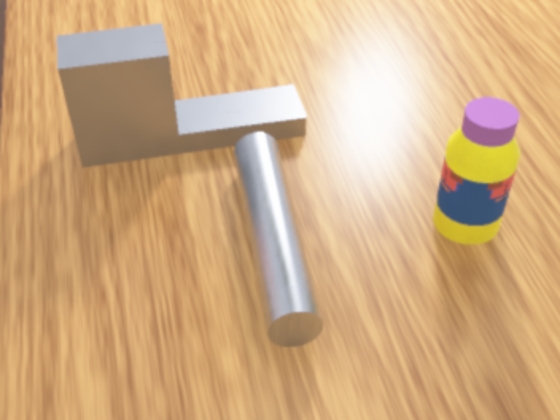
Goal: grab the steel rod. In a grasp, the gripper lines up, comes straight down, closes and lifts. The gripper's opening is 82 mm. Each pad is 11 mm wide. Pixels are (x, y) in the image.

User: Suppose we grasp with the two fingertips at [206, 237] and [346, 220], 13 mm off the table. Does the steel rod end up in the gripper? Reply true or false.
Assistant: true
